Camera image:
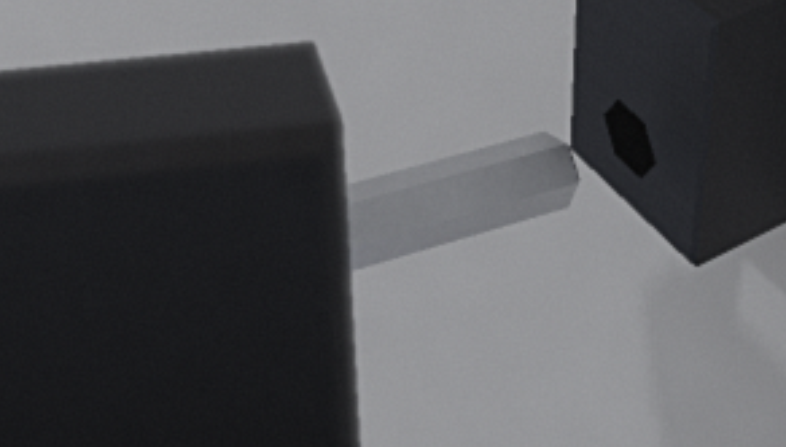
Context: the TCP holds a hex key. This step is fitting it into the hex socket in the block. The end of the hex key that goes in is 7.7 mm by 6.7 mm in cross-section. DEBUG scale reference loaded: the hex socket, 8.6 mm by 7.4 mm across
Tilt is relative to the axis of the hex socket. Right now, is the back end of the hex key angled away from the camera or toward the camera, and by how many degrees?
Toward the camera, 5 degrees
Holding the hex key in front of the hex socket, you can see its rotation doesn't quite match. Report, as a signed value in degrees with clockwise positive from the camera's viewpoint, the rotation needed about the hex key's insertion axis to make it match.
+17 degrees
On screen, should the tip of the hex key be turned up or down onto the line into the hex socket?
up
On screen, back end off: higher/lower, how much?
Higher, 8°
